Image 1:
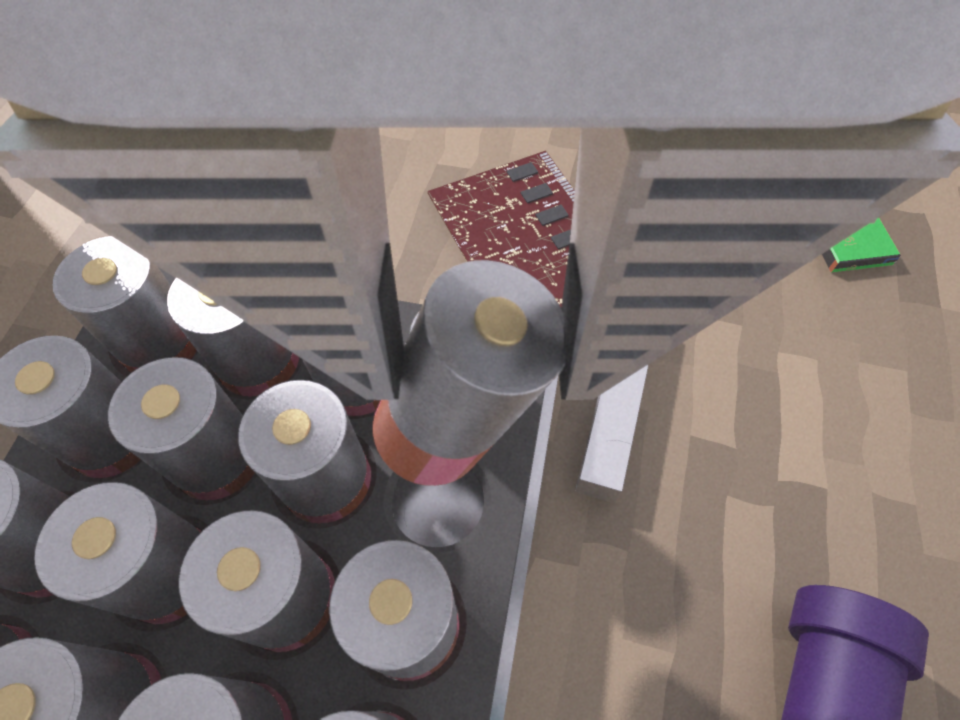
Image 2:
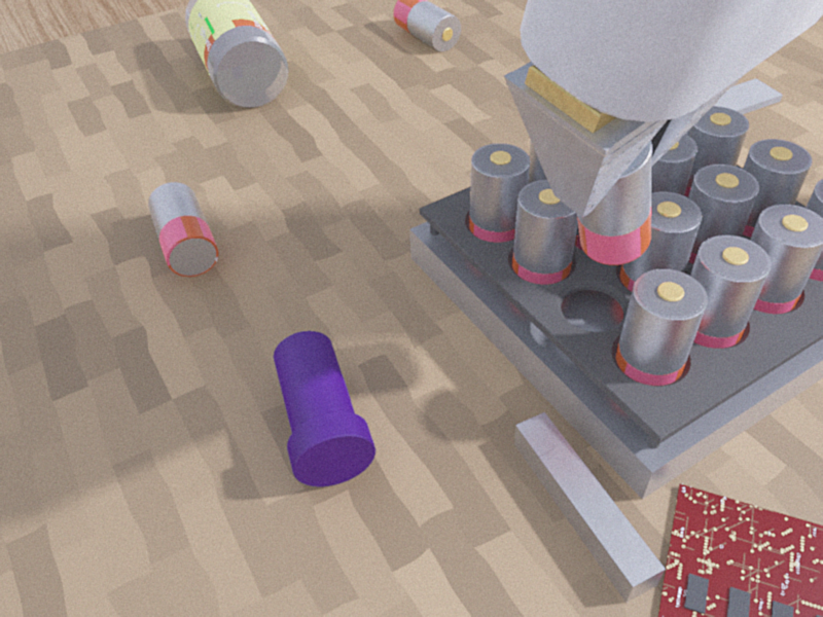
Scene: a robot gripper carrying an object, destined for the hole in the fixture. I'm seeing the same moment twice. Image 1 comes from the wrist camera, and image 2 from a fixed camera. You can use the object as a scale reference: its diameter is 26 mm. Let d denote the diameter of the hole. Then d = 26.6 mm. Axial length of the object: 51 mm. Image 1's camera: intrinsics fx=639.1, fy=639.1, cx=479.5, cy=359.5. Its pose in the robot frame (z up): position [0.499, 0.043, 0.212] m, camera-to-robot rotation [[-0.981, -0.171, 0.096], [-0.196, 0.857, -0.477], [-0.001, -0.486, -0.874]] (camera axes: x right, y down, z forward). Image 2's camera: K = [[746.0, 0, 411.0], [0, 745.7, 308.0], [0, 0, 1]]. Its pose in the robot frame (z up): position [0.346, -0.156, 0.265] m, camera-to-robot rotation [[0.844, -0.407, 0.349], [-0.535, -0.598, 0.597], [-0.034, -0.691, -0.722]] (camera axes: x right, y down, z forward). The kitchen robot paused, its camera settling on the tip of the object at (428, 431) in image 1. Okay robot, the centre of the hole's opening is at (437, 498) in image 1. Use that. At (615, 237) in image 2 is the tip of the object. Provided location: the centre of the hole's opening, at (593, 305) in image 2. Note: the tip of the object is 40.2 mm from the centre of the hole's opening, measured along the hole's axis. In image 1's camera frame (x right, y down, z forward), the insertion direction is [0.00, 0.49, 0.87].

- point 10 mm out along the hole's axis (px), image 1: (435, 487)
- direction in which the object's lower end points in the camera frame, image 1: [-0.30, 0.46, 0.84]
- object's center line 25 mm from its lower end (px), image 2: (612, 195)
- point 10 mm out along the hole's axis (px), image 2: (596, 288)
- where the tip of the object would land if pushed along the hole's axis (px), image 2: (599, 309)
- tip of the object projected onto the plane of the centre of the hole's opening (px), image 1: (438, 486)
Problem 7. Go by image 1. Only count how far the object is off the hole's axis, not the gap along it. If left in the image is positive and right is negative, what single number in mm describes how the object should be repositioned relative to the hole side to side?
+1 mm
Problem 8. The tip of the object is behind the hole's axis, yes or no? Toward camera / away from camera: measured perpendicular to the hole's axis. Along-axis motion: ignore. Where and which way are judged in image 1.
yes
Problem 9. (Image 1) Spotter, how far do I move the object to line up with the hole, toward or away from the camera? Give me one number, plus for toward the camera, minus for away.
+3 mm
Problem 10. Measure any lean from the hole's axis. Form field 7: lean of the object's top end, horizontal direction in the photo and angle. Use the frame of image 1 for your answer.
Right, 17.2°
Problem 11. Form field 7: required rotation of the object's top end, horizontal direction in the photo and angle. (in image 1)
Left, 17.2°
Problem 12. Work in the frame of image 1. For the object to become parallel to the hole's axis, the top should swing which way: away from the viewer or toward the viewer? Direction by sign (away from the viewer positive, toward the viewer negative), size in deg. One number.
+4.4
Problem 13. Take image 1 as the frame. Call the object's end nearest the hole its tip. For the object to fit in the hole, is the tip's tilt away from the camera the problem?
Yes
